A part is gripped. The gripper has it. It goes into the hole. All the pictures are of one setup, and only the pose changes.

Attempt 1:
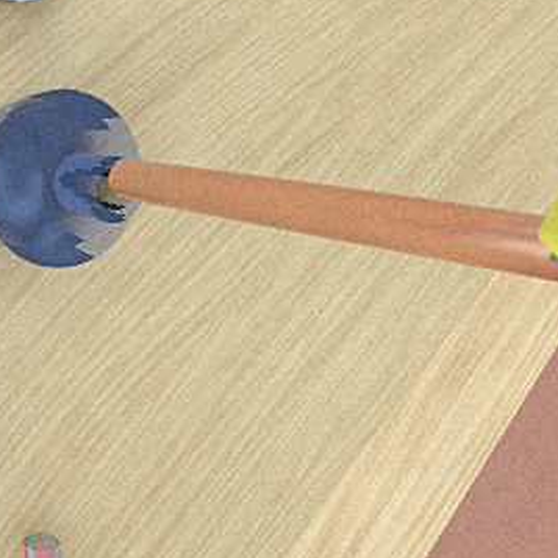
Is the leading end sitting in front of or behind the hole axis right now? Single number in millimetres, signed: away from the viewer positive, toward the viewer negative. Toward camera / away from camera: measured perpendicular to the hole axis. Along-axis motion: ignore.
-2
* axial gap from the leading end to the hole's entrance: 11 mm

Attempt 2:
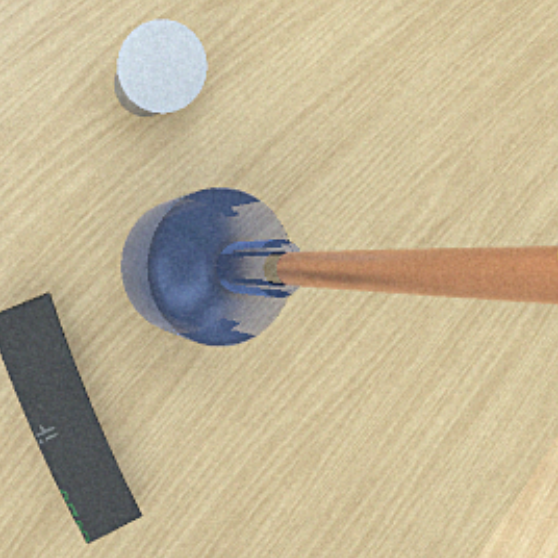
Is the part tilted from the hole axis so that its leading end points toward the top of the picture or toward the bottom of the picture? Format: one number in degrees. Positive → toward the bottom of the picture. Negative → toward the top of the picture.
0
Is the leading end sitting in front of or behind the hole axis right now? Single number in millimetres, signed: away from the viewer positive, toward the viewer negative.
0
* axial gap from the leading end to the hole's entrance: 8 mm

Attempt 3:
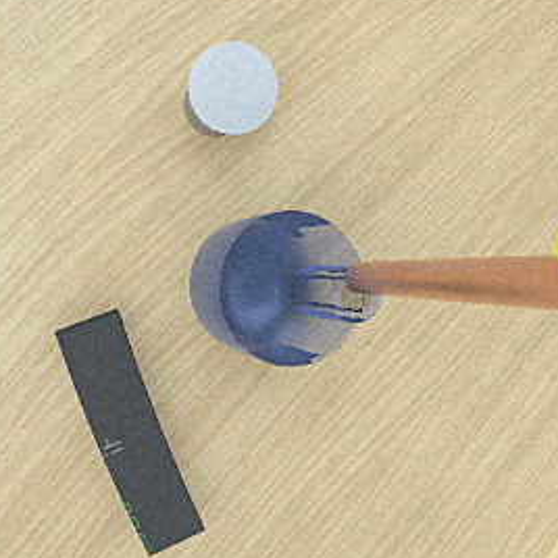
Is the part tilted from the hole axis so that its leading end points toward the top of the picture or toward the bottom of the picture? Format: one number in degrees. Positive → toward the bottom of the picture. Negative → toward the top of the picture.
0
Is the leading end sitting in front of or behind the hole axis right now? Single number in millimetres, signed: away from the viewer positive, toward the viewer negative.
0
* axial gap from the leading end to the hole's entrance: 1 mm

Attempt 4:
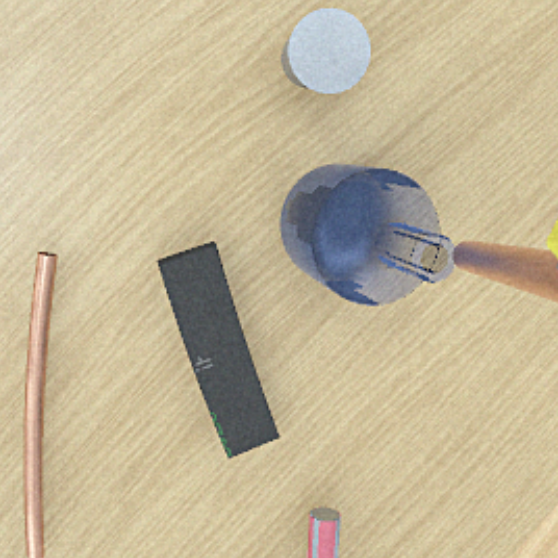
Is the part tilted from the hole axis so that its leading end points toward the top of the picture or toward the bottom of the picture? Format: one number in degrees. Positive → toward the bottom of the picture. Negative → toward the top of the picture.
+1
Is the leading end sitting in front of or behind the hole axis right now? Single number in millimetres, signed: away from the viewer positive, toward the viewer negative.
-2
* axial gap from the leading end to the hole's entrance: 22 mm

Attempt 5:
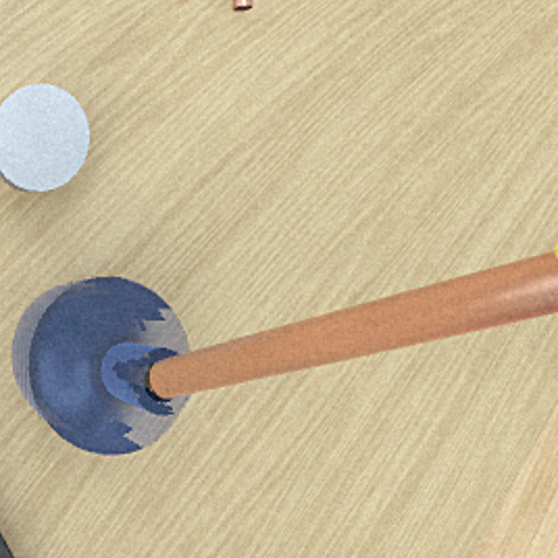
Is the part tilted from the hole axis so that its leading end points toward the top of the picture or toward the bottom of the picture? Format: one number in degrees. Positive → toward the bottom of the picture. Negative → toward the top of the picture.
+15
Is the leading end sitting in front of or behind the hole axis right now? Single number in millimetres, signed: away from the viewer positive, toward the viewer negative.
-1
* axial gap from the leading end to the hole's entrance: 4 mm

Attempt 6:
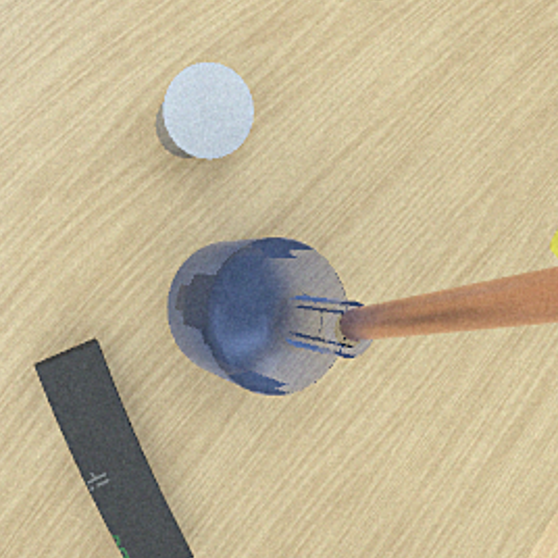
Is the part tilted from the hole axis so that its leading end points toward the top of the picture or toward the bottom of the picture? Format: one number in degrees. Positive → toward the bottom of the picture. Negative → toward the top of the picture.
+6
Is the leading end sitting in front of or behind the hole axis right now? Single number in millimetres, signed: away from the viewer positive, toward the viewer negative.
+1
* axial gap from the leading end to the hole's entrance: 1 mm

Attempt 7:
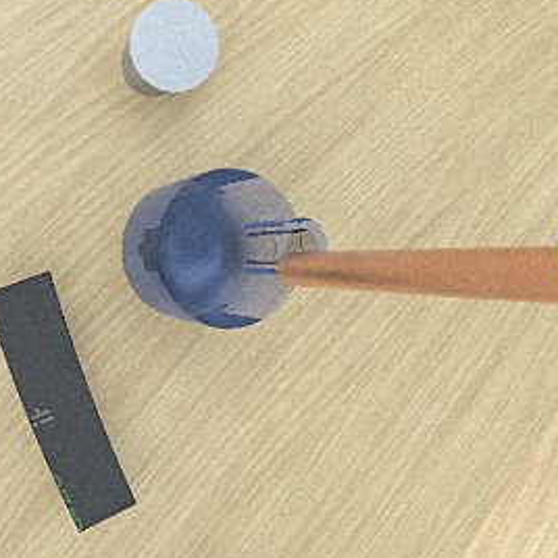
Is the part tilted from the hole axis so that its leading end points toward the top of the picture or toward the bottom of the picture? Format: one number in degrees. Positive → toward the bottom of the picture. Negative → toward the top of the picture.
0
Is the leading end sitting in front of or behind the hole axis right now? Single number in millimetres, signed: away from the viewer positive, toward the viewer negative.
-5
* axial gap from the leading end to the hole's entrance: 3 mm

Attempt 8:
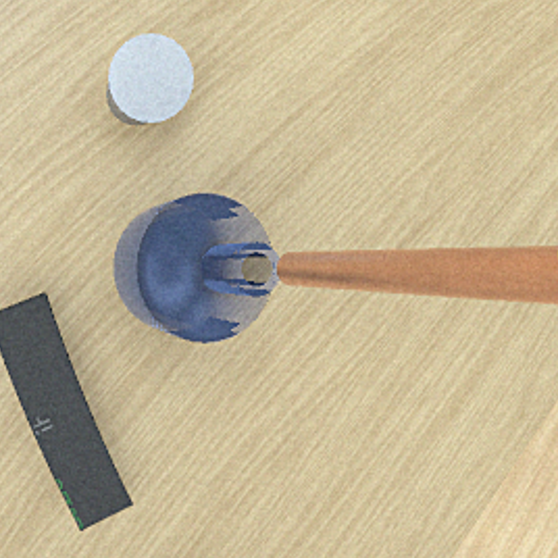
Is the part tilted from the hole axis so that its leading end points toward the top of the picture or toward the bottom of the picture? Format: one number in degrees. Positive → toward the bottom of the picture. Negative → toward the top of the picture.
0
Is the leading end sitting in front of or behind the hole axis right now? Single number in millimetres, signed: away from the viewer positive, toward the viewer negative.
0
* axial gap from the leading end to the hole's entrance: 24 mm
